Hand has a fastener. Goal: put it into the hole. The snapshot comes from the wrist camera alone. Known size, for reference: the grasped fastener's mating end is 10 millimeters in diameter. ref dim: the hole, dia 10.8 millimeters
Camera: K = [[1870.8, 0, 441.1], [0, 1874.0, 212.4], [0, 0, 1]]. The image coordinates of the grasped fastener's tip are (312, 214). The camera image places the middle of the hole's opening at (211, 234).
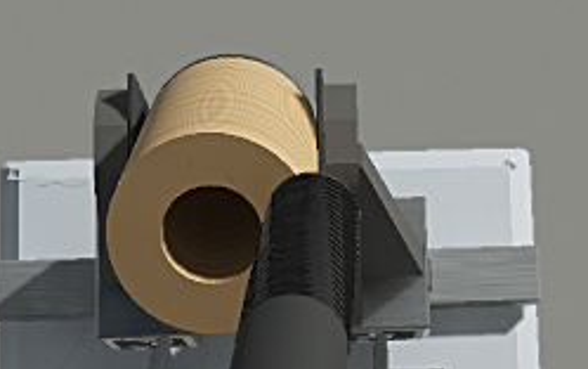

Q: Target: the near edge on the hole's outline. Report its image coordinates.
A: (217, 185)
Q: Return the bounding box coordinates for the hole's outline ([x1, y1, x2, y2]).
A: [160, 185, 262, 282]
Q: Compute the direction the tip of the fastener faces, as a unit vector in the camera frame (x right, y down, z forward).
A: [-0.01, -0.32, 0.95]
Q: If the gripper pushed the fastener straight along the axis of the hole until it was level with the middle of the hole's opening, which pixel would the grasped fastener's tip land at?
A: (313, 204)
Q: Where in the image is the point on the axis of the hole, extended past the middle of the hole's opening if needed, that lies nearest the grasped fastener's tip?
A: (209, 245)
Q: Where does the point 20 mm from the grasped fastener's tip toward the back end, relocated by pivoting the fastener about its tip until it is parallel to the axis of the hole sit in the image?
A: (311, 271)
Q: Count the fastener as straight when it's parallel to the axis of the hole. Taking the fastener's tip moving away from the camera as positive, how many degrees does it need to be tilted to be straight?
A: 4°
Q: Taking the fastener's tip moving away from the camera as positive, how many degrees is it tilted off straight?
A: -4°
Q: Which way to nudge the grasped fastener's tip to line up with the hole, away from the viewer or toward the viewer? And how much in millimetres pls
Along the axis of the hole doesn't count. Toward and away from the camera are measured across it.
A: 4.6 mm away
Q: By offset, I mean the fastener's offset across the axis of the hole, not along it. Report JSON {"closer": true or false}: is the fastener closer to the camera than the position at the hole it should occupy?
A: {"closer": true}
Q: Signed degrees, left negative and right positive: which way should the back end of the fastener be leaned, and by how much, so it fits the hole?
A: +2°
